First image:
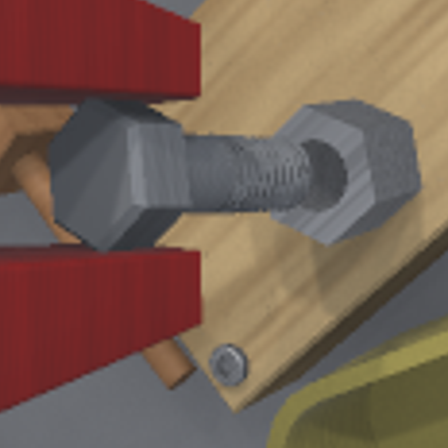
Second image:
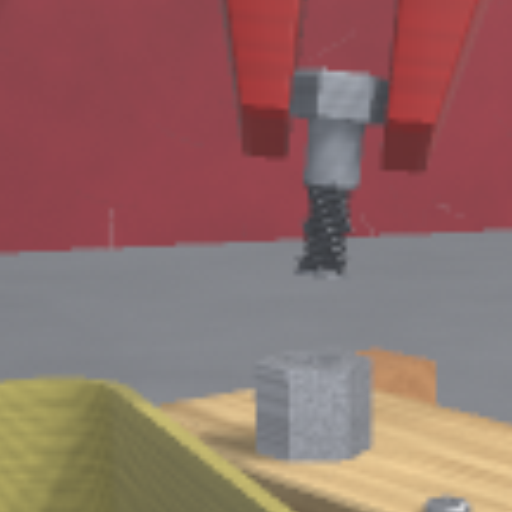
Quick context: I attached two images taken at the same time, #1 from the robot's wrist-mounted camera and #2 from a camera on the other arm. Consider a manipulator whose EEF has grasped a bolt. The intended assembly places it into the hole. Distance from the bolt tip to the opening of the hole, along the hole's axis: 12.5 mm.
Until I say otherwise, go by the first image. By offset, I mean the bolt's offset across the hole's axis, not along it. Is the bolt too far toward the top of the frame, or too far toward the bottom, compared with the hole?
Too far toward the top

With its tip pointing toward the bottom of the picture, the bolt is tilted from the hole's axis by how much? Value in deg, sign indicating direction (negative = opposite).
8

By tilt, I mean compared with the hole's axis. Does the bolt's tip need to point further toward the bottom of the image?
No

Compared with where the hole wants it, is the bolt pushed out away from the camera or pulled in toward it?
Pulled in

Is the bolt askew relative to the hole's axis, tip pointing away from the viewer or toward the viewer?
toward

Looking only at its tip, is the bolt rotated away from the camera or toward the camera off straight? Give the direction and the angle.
Toward the camera, 6°

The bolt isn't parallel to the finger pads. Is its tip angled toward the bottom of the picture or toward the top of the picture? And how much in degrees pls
0°
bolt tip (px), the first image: [284, 174]
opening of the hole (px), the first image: [315, 175]
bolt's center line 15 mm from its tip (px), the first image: [188, 174]
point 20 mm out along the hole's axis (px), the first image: [220, 198]
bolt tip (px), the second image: [321, 276]
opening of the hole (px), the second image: [312, 359]
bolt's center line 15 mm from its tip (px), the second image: [332, 169]
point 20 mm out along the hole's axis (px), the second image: [309, 220]
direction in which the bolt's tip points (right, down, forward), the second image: [-0.10, 0.99, 0.04]
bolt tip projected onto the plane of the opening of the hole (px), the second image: [323, 364]
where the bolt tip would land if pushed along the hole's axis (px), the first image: [339, 161]
